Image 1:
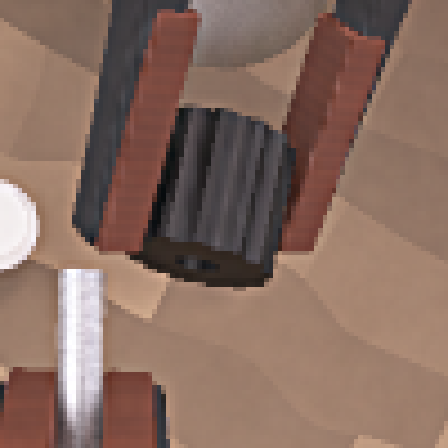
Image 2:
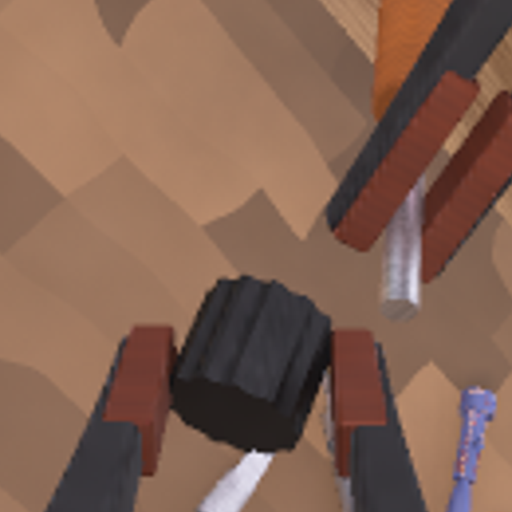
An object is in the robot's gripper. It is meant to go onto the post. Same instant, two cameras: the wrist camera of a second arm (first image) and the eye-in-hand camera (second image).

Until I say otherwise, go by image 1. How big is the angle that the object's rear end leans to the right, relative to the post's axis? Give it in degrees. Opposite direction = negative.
10
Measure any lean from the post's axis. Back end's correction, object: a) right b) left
b
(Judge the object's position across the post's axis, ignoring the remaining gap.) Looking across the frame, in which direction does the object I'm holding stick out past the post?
To the right.
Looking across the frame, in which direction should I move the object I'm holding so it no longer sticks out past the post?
To the left.
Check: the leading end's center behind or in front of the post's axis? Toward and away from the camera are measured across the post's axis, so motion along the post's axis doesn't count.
behind
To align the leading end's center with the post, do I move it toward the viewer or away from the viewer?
toward
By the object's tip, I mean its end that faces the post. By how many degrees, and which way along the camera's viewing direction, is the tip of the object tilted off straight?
9° toward the camera
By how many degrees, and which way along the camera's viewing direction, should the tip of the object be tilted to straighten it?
9° away from the camera
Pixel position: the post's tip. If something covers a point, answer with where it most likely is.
(81, 272)
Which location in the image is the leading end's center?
(197, 264)
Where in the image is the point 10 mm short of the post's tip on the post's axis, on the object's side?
(81, 192)
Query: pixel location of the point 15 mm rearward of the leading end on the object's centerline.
(217, 160)
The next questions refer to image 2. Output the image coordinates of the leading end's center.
(271, 319)
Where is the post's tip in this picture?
(398, 310)
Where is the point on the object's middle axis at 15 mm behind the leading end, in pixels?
(238, 400)
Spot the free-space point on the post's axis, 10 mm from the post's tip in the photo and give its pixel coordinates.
(395, 364)
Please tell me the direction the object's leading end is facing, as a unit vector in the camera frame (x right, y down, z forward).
[0.29, -0.86, 0.41]
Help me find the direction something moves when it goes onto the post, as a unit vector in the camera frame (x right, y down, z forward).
[0.05, -0.90, 0.44]
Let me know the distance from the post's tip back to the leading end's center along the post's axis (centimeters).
0.27 cm
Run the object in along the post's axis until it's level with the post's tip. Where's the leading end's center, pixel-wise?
(273, 305)
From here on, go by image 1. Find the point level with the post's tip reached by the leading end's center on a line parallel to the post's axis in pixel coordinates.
(196, 284)
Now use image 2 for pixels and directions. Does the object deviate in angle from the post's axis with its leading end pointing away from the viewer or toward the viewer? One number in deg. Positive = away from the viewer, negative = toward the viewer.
-2
